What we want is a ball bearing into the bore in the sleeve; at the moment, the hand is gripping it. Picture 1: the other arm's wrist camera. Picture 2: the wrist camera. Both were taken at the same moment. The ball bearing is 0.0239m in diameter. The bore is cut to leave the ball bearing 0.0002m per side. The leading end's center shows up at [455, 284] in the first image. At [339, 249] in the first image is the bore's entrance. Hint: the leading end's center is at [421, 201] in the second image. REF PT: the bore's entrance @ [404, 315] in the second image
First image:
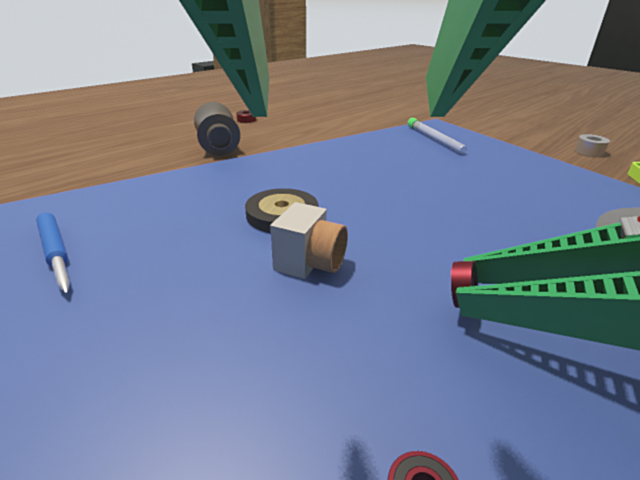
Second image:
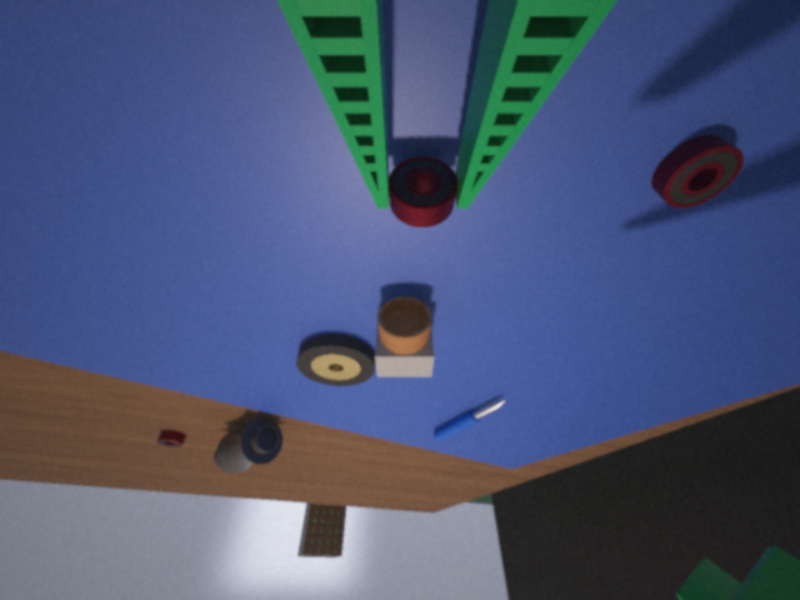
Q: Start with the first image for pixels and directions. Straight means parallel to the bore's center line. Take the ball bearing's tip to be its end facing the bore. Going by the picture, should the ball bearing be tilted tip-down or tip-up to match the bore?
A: tip-up
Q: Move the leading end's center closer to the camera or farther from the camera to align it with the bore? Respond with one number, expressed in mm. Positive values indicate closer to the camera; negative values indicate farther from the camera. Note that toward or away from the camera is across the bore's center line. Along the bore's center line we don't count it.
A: -4.5
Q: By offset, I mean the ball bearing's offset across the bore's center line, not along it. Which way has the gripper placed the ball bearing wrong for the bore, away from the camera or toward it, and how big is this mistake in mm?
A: Toward the camera, 4.5 mm.
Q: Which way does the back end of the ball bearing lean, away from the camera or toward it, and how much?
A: Toward the camera, 11 degrees.
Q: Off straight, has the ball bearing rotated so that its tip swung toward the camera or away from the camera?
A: Away from the camera
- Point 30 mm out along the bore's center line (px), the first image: [390, 261]
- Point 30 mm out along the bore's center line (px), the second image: [405, 273]
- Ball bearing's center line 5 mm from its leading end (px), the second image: [422, 191]
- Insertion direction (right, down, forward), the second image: [0.00, 0.66, 0.75]
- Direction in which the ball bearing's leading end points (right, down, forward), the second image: [0.00, 0.40, 0.92]
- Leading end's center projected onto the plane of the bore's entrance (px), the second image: [415, 315]
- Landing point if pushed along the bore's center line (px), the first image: [336, 254]
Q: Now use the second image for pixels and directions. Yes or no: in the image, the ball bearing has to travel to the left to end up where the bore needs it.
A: Yes
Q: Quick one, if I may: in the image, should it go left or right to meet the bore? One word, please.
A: left
